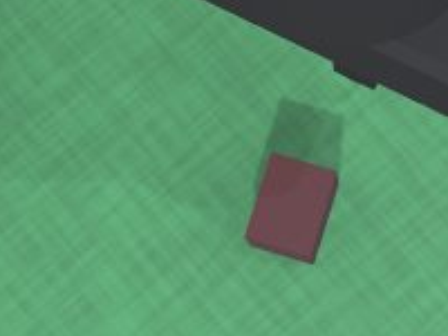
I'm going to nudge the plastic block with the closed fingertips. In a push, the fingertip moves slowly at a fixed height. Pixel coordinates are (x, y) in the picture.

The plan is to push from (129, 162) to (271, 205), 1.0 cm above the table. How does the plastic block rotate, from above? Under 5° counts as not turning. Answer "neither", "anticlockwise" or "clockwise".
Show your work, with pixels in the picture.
In the picture, it goes mostly right.
The center of mass is at (293, 209).
The push's line passes through the center of mass.
Pushing right, through the center of mass, slides it with almost no turn.
Answer: neither
